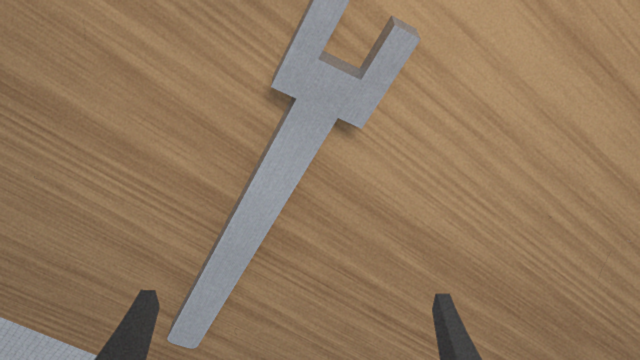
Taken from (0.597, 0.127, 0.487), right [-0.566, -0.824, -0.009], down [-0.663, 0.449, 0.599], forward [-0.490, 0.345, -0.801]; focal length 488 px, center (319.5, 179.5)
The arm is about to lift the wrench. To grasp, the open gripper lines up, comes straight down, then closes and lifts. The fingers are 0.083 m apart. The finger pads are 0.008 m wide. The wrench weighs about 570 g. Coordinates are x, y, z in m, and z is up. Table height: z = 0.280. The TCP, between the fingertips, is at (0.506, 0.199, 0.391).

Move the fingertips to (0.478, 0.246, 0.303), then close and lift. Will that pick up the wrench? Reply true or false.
false

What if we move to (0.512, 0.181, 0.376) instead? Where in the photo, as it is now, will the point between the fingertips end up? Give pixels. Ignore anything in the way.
(333, 227)

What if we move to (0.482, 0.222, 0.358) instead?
(288, 286)
